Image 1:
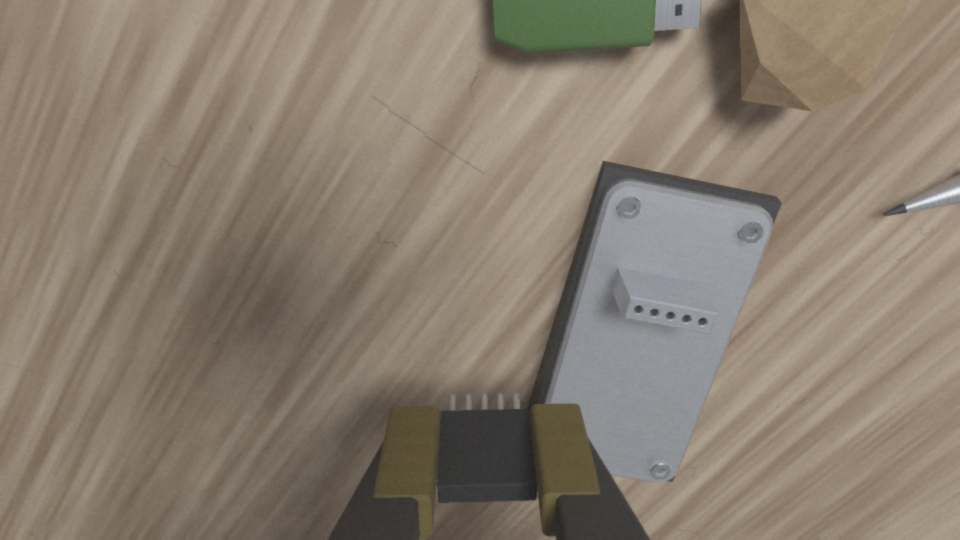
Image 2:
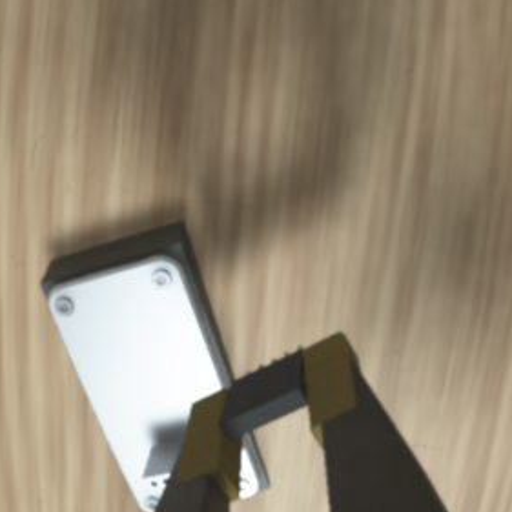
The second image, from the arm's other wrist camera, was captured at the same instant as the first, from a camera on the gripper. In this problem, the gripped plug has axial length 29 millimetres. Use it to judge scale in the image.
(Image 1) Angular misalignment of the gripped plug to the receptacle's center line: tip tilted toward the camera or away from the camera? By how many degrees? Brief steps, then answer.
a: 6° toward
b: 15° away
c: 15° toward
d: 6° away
Tip at (484, 396)
20 mm back along its center line: (486, 461)
If it were straight, that would be at (483, 453)
The difference has a component of 8.3 px away from the camera
At about 4.22 px/mm, that's 8.3 / 4.22 = 2.0 mm
Its back end leans asin(2.0 / 20) = 6° that way, so its tip points toward the camera
Final answer: a
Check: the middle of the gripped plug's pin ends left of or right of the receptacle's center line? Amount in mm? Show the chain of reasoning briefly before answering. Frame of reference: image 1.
Tip at (484, 396), receptacle at (670, 316)
Gap along the axis ≈ 0.4 mm
Pushed straight in, it lands at (484, 395)
Its miss has a component of 199.0 px left
Scale that way ≈ 4.66 px/mm
Offset = 199.0 / 4.66 = 42.7 mm
Final answer: Left, 42.7 mm
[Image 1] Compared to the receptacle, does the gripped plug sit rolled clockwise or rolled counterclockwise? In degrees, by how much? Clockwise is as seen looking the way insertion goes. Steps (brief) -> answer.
Across its tip, its midline runs from (449, 397) to (518, 395)
Matched to the receptacle, that would run from (449, 391) to (517, 401)
So it's rolled about 13° counterclockwise
Final answer: Counterclockwise, 13°
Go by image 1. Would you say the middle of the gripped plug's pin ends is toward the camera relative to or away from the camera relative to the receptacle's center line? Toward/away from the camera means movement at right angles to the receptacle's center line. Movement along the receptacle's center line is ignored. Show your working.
Image 1: tip at (484, 396), receptacle at (670, 316)
Image 2: tip at (274, 360), receptacle at (178, 479)
Let g be the gap along the axis, d the offset away from image 1's camera, and s the offset to the right in image 1
s ≈ -42.7 mm
In image 1 it looks -1.4 mm out along the axis: 0.51 g + 0.83 d + 0.23 s = -1.4
In image 2 it looks -32.1 mm out along the axis: 0.61 g - 0.45 d + 0.65 s = -32.1
Solving: g = 0.2 mm, d = 10.0 mm
Final answer: Away
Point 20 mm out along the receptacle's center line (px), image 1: (695, 365)
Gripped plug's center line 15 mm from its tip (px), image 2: (268, 387)
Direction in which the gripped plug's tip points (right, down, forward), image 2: [0.09, -0.21, 0.97]
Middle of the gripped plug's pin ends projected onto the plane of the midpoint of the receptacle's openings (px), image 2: (274, 359)
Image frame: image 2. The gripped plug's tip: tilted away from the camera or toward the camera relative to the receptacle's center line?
Away
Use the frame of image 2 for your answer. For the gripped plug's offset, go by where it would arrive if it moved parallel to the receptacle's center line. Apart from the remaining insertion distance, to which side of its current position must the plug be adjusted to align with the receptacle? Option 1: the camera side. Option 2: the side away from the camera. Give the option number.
2
